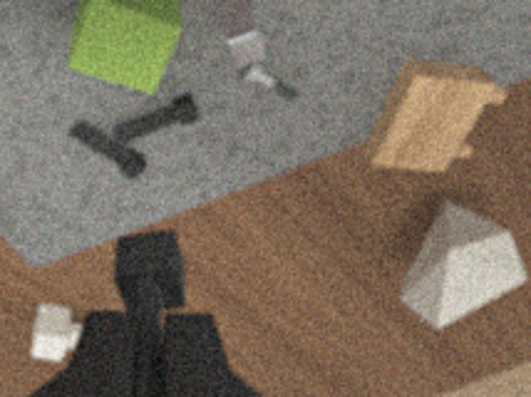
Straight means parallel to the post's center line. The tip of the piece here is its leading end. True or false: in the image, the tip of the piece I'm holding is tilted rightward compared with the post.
True

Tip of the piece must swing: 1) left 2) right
1

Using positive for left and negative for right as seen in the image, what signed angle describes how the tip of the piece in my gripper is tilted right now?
-3.7°

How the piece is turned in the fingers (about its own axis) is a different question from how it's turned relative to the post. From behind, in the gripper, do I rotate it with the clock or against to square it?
with

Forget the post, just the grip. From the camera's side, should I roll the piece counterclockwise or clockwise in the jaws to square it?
clockwise

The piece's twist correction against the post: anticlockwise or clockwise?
The twist correction is anticlockwise.

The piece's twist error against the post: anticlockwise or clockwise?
The twist error is clockwise.

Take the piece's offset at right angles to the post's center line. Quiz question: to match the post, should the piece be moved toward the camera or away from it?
Toward it

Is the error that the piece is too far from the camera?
Yes

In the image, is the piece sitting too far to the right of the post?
No

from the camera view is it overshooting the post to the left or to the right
to the left
